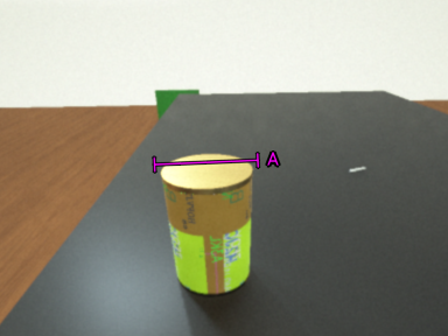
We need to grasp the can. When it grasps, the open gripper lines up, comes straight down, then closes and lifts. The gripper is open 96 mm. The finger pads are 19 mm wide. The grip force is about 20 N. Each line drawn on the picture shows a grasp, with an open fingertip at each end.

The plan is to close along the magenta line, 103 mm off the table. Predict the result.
It slips out as the fingers close.
